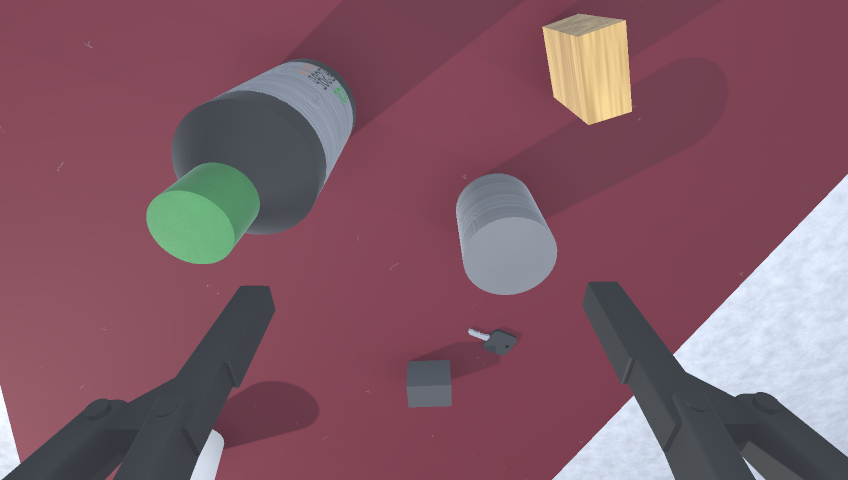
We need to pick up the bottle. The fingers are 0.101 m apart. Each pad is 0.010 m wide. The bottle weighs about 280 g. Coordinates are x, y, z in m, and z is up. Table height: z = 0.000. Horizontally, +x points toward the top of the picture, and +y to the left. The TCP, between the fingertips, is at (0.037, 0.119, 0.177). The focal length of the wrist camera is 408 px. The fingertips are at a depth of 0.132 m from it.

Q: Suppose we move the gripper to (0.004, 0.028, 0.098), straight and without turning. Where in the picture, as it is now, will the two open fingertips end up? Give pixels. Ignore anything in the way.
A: (501, 249) and (691, 247)

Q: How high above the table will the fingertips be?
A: 0.098 m

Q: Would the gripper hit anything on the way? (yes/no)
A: no
